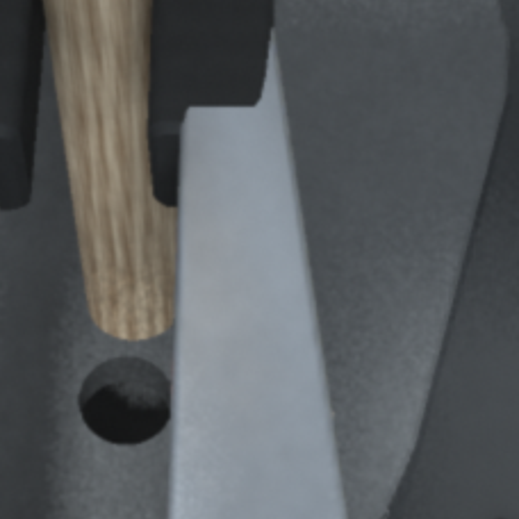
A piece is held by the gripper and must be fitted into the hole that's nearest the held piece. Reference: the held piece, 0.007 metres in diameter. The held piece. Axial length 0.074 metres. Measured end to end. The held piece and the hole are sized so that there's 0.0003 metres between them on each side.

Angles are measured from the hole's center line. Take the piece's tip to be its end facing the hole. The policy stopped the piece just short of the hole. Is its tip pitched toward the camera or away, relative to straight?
Its tip is pitched toward the camera.
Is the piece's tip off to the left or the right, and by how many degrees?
The right, 5.1°
